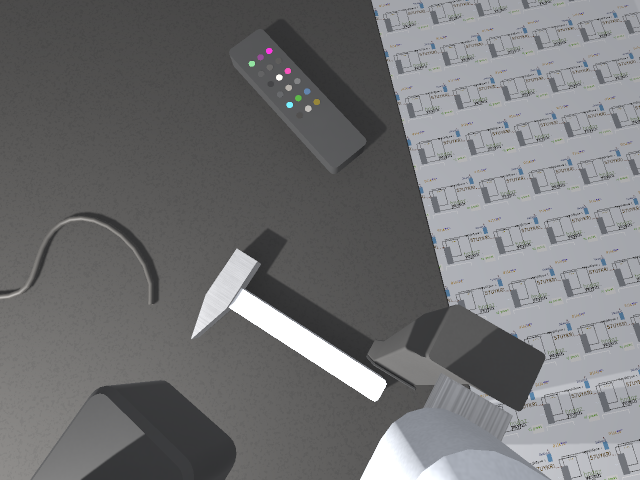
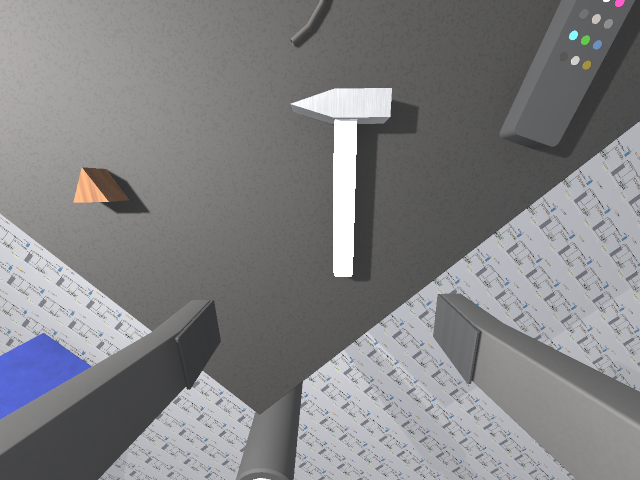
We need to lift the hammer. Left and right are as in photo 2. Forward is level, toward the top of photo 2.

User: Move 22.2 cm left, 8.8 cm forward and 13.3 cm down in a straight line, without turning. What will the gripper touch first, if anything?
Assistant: Nothing
